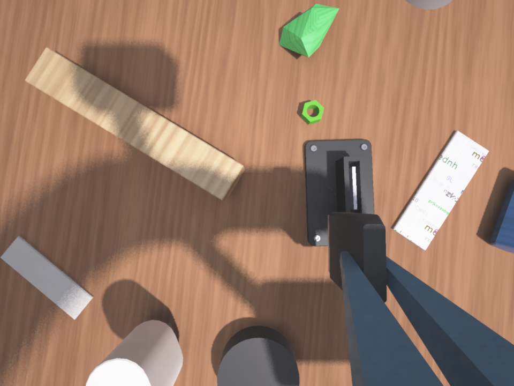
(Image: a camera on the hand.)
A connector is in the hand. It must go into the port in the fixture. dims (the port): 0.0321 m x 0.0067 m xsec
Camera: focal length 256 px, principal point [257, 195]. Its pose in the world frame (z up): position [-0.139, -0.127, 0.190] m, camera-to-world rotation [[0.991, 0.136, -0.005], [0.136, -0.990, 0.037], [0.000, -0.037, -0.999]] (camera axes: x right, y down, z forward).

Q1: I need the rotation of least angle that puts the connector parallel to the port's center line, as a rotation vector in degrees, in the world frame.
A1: [0, 0, 0]
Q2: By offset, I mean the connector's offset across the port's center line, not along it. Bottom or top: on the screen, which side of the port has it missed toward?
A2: bottom
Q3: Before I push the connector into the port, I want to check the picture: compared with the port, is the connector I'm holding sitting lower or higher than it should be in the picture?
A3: lower
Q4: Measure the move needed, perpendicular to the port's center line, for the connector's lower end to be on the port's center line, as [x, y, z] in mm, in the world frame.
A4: [10.5, 33.4, 0.0]
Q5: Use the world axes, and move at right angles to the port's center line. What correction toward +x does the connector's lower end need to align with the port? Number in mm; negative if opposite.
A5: 10
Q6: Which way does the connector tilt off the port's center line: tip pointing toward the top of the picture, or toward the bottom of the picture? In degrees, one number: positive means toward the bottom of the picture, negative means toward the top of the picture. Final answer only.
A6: 0
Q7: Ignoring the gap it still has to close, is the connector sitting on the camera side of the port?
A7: Yes
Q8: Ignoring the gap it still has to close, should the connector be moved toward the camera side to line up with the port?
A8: No
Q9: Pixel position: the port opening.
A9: [355, 187]
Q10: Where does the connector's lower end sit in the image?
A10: [333, 242]
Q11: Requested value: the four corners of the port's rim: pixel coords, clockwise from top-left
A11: [348, 161], [359, 160], [362, 214], [350, 215]
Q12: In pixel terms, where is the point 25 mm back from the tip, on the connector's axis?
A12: [349, 250]
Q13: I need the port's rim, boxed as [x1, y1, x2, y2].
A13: [348, 160, 362, 215]
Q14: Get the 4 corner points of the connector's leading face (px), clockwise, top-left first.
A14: [327, 214], [338, 214], [339, 271], [328, 271]
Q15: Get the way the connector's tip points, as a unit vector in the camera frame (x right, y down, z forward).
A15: [0.00, 0.04, 1.00]
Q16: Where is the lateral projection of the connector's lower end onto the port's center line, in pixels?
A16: [358, 187]
